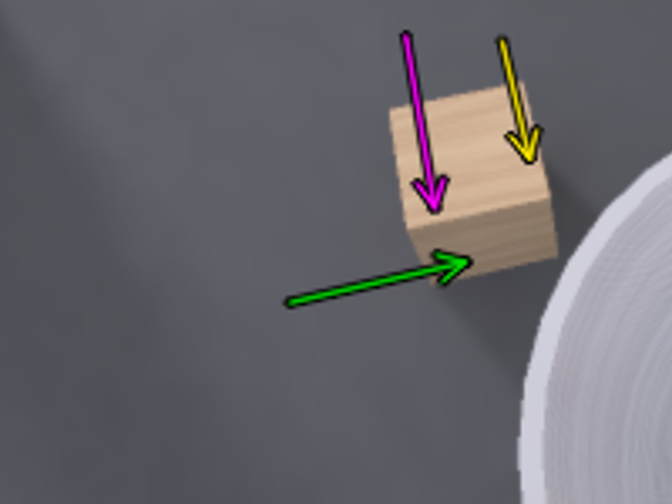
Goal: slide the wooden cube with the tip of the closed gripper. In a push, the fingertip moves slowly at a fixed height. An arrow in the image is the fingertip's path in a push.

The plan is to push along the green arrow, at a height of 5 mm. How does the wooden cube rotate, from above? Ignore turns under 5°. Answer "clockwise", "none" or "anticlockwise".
anticlockwise
